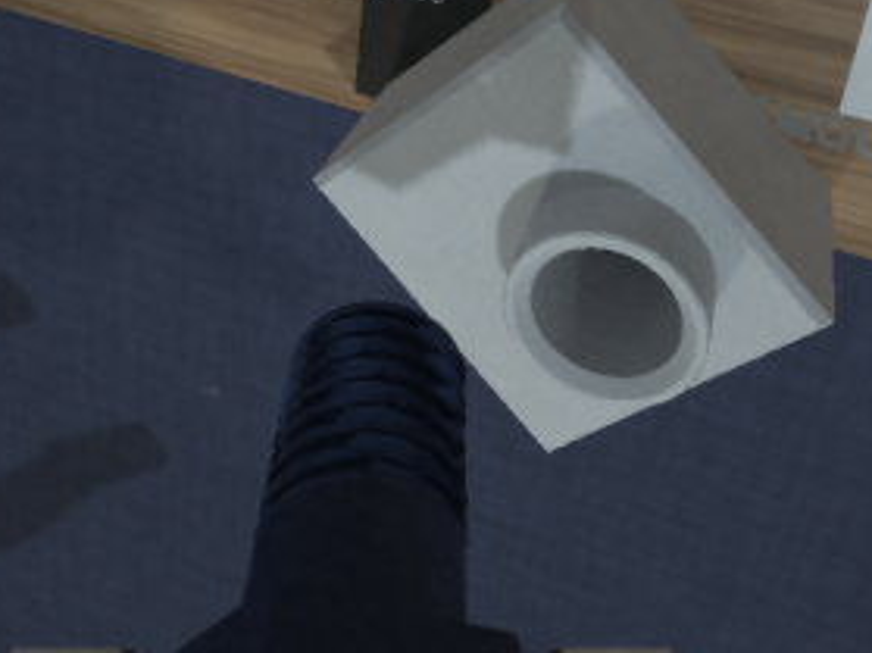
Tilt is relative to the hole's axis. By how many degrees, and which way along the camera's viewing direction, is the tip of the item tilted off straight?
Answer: 5° away from the camera
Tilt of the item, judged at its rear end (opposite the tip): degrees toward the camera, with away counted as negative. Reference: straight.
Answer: 5°
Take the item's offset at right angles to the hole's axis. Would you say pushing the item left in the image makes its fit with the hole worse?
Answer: Yes
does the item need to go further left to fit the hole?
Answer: no
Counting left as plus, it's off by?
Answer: 23 mm
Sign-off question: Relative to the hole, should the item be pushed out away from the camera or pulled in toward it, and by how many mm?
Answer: Out away from the camera, 5 mm
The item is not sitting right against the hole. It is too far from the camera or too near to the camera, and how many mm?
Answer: Too near to the camera, by 5 mm.
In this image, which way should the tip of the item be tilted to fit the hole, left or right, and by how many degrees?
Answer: Right, 18 degrees
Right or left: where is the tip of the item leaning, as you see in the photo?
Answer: left
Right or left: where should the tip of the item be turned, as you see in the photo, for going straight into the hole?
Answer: right
